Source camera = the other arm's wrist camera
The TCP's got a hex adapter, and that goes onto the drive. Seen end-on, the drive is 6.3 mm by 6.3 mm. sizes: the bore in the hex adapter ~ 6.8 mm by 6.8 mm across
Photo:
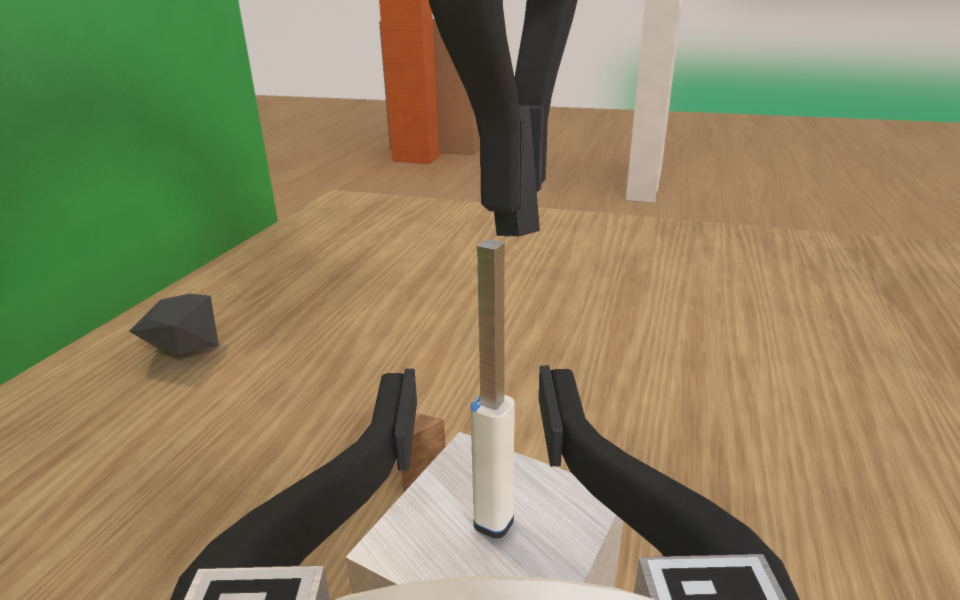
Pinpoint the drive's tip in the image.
(490, 244)
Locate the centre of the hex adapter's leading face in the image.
(517, 230)
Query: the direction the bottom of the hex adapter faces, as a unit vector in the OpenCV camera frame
[0.12, 0.93, 0.35]
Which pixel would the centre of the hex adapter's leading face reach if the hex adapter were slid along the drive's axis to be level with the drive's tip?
(517, 264)
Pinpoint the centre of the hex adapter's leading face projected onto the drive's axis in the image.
(490, 212)
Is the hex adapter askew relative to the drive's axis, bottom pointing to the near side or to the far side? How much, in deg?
7° to the near side
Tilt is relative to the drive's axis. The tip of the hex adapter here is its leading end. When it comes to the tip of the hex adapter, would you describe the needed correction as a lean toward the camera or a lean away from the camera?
Away
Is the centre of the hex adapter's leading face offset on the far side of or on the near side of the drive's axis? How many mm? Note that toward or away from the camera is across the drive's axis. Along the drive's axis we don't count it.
14.4 mm to the near side
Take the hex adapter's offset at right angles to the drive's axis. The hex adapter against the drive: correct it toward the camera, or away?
away
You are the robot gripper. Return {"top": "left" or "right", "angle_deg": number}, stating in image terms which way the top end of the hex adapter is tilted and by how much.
{"top": "left", "angle_deg": 6}
